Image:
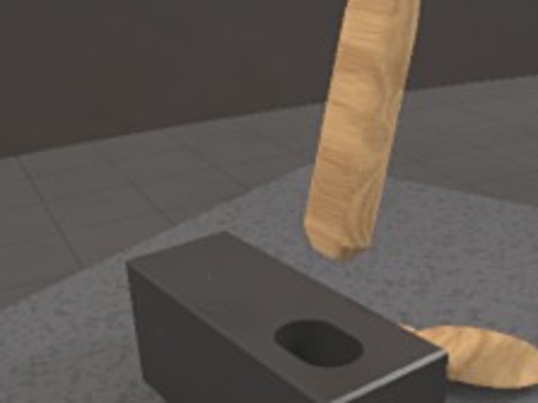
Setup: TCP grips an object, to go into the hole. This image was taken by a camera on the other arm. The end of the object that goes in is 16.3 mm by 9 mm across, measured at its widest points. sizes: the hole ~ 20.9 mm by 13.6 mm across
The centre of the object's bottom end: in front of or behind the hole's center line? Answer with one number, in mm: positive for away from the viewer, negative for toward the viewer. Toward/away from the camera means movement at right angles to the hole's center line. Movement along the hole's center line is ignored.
11.3
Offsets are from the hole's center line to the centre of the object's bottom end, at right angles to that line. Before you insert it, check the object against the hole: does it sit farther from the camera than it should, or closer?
Farther
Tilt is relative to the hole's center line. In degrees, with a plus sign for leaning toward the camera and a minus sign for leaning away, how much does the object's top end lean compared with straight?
-7.1°
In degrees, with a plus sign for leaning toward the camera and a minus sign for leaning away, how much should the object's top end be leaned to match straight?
+7.1°
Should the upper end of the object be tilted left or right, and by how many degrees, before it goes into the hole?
Left, 12.4 degrees
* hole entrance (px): [318, 342]
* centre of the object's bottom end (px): [332, 252]
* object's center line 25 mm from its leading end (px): [356, 134]
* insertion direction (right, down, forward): [0.02, 0.91, 0.41]
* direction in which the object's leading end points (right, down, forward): [-0.19, 0.94, 0.29]
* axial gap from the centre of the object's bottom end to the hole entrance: 14.6 mm
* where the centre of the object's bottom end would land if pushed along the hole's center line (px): [333, 315]
